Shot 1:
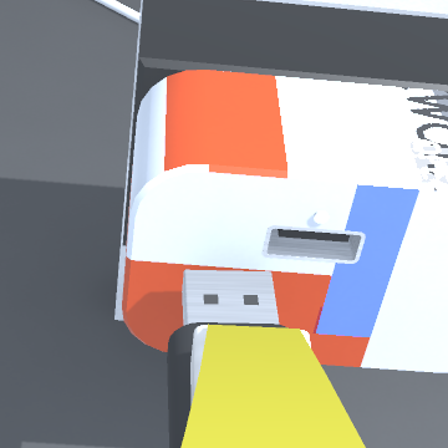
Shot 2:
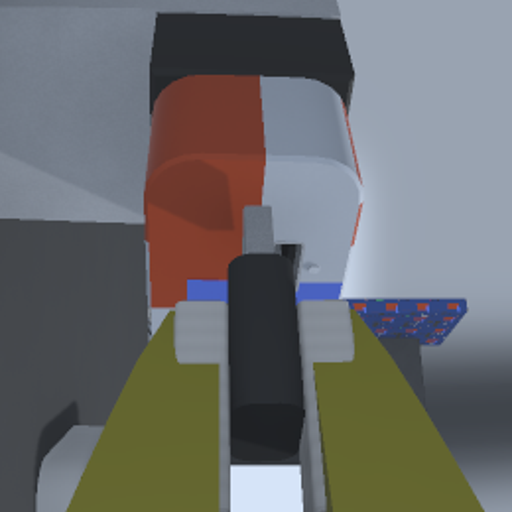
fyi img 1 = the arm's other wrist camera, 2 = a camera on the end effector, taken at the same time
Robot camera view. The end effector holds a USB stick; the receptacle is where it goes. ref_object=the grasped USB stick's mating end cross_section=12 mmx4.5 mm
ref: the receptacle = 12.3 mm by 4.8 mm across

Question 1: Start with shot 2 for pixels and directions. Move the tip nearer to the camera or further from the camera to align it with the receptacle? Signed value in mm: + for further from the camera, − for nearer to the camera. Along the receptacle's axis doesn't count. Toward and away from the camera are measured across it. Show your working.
Shot 2: tip at (256, 230), receptacle at (285, 268)
Shot 1: tip at (226, 281), receptacle at (313, 244)
Let g be the gap along the axis, d the offset away from shot 2's camera, and s the offset to the right in shot 2
s ≈ -4.5 mm
In shot 2 it looks -6.6 mm out along the axis: 0.73 g + 0.68 d + 0.01 s = -6.6
In shot 1 it looks -12.5 mm across the axis (right is positive): 0.99 d + 0.17 s = -12.5
Solving: g = 2.1 mm, d = -11.9 mm
=> +11.9

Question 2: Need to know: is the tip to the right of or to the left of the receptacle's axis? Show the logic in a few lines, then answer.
Tip at (256, 230), receptacle at (285, 268)
Gap along the axis ≈ 2.1 mm
Pushed straight in, it lands at (255, 222)
Its miss has a component of 26.1 px to the left
Scale that way ≈ 5.78 px/mm
Offset = 26.1 / 5.78 = 4.5 mm
=> Left

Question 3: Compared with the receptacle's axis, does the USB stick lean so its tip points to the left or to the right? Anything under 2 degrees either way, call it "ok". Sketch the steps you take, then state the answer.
Tip at (256, 230)
30 mm back along its center line: (263, 384)
If it were straight, that would be at (263, 379)
The difference has a component of 0.8 px to the left
At about 7.13 px/mm, that's 0.8 / 7.13 = 0.1 mm
Its tail end leans asin(0.1 / 30) = 0° that way
=> ok

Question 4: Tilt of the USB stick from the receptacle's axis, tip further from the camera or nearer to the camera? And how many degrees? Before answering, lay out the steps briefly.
If it were straight, the USB stick would be seen about 44° from end-on
It's seen about 46° from end-on
Its tail end leans 46 - 44 = 2° further from the camera, so its tip points nearer to the camera
=> Nearer, 2 degrees
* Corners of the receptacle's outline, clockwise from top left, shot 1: (271, 228), (361, 235), (354, 260), (266, 254)
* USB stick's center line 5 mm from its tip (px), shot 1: (228, 307)
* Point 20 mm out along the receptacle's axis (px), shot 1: (331, 358)
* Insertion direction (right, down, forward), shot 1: [0.00, -0.63, 0.78]
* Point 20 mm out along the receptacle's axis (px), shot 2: (292, 358)
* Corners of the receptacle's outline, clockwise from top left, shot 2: (275, 243), (302, 244), (295, 291), (269, 290)
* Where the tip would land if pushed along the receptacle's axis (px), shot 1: (225, 270)
